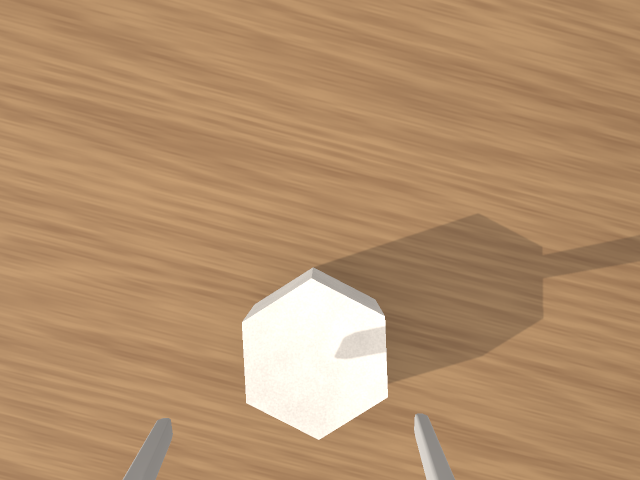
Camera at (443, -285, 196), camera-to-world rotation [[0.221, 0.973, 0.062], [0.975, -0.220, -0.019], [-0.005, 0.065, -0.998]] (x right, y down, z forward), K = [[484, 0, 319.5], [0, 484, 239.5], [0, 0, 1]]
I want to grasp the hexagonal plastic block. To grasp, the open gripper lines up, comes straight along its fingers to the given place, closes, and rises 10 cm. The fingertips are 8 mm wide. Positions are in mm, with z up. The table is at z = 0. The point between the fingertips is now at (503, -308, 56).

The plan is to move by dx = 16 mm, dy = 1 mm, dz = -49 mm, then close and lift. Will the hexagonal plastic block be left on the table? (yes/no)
yes

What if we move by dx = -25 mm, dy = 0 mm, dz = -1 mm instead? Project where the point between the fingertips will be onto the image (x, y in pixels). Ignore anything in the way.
(274, 341)
